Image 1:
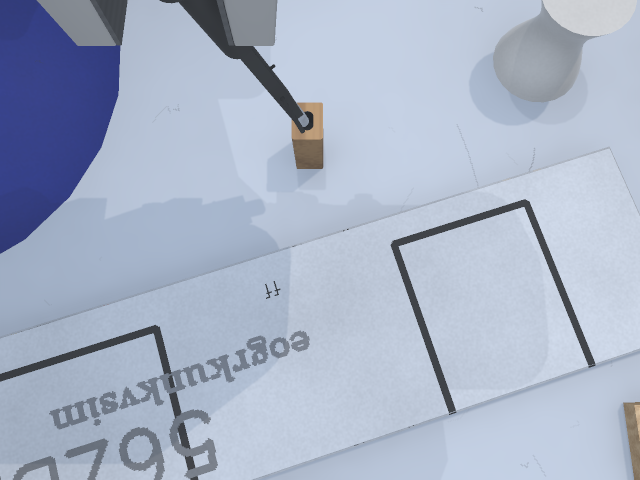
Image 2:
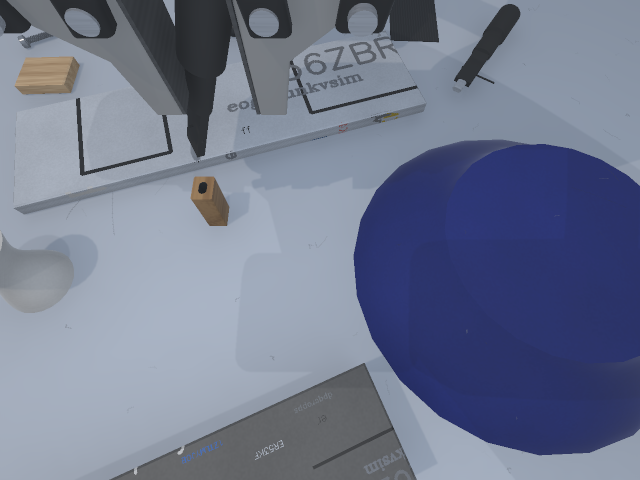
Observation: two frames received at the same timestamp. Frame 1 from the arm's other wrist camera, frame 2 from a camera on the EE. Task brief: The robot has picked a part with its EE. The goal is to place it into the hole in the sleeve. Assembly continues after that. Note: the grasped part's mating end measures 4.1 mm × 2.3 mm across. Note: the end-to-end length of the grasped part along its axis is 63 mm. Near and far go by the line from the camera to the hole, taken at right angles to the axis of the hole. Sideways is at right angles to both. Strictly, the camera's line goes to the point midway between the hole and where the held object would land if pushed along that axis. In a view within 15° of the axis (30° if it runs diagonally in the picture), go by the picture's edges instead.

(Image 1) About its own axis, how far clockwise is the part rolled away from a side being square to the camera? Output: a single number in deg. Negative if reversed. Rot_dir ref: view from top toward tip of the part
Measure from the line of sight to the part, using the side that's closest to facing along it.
6
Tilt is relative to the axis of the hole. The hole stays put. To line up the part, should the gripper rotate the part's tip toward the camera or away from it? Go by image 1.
Rotate the tip 8° away from the camera.
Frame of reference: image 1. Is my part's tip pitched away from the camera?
No.
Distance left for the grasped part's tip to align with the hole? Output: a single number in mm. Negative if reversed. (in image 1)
-1.1
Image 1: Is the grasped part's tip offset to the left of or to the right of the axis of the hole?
Left
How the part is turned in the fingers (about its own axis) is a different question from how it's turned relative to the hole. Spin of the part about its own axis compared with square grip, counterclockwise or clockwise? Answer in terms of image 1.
Counterclockwise
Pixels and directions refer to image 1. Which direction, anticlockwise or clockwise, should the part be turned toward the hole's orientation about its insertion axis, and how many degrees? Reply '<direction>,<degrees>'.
clockwise,30
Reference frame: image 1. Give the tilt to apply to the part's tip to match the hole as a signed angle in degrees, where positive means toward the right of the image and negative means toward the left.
-20°
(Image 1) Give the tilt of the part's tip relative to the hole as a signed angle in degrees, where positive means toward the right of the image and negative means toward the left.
+20°
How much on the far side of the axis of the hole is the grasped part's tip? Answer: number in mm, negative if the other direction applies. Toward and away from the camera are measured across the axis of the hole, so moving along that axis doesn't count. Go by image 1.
-4.8
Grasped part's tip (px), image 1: (302, 119)
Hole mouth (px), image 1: (307, 120)
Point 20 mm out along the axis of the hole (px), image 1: (304, 78)
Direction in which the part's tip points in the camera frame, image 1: [0.35, 0.28, 0.89]
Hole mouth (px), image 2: (202, 187)
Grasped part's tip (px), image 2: (195, 155)
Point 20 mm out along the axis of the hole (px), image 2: (181, 151)
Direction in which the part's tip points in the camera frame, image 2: [-0.35, 0.27, 0.90]
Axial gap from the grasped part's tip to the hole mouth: 11.7 mm
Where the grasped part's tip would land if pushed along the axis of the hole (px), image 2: (206, 175)
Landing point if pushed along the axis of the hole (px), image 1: (304, 140)
